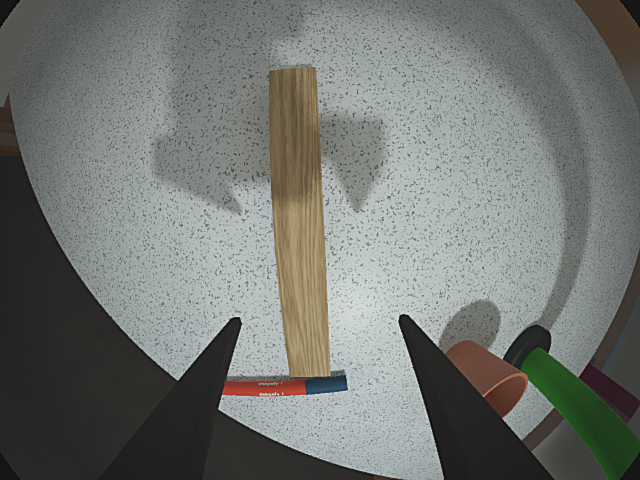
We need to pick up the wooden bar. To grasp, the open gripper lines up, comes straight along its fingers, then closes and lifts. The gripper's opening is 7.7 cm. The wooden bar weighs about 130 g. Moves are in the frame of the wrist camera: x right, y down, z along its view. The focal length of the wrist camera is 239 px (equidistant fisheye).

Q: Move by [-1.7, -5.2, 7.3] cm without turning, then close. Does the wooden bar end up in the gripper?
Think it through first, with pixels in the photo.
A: Open fingertips: [249, 224] and [348, 222]
Their height above the table: 0.6 cm
Way in: clear.
The fingers overlap it by 1.9 cm from their tips.
Width at the pads: 3.5 cm
Once gripped, the pads press on it head-on.
Weight: about 130 g
Center of mass: [300, 230]
The pads can hold that.
Answer: Yes.

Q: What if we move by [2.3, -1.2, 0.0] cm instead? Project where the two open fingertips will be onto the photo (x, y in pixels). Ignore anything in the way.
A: [287, 298] and [442, 291]

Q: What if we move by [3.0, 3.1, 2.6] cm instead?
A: [305, 355] and [425, 346]

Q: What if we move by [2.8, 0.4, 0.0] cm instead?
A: [298, 330] and [447, 320]

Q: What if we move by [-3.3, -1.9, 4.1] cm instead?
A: [213, 270] and [329, 270]
